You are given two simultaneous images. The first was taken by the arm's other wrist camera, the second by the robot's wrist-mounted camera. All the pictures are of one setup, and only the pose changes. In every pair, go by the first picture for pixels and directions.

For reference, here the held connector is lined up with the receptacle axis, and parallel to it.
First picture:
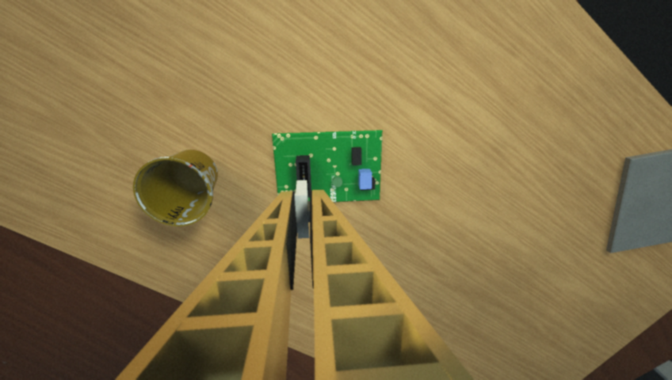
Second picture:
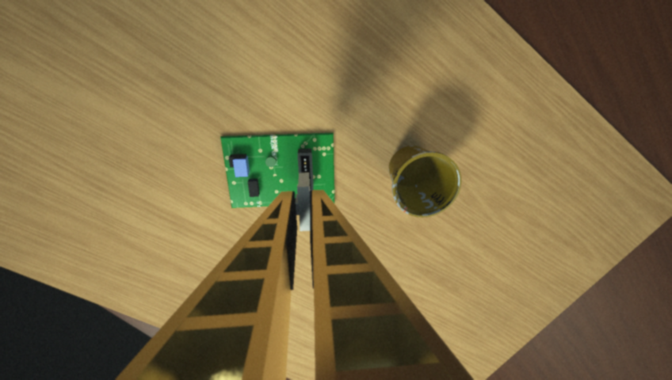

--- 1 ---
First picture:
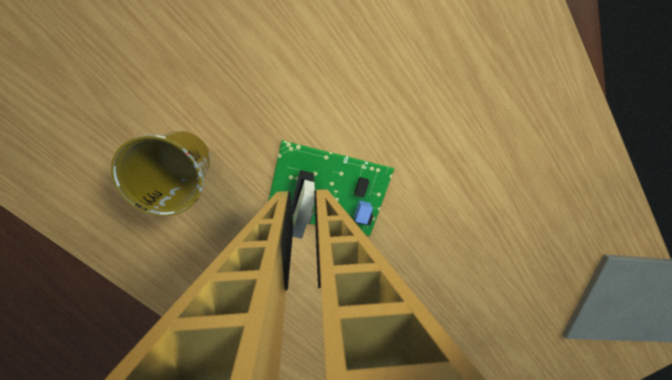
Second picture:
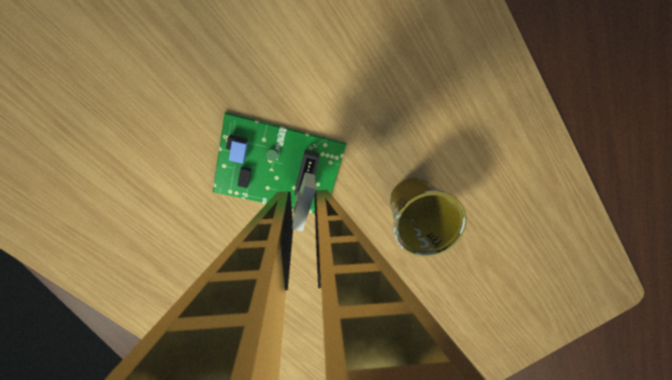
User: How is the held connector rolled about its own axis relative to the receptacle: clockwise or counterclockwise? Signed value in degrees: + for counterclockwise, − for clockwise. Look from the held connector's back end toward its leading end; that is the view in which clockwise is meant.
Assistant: -3

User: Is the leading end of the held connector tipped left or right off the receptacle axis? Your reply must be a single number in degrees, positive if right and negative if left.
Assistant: 0

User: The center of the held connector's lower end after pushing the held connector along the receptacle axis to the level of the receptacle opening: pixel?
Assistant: (304, 190)

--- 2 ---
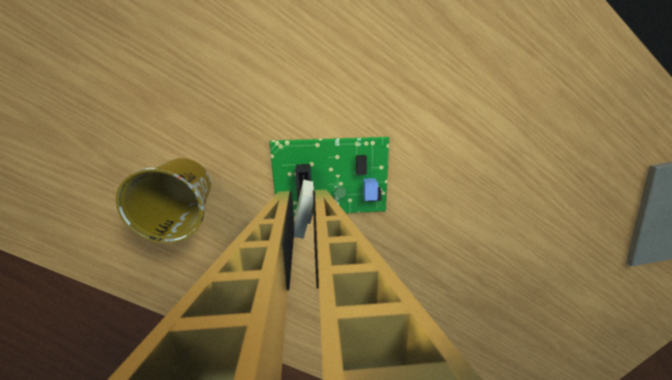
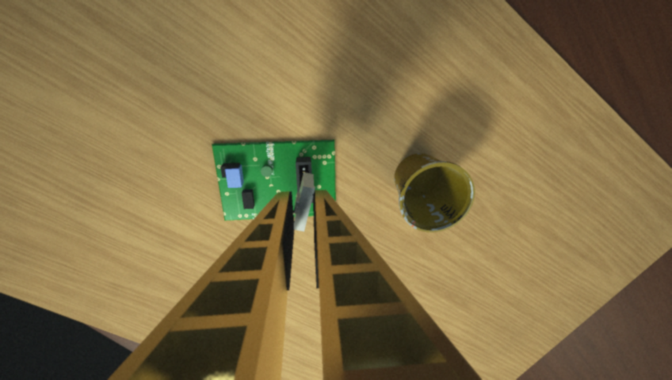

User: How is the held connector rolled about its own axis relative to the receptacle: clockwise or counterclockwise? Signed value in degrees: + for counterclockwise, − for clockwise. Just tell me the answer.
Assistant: -16

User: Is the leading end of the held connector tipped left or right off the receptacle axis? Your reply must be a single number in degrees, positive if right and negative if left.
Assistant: 0

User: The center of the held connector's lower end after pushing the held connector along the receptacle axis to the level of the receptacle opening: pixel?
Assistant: (304, 190)
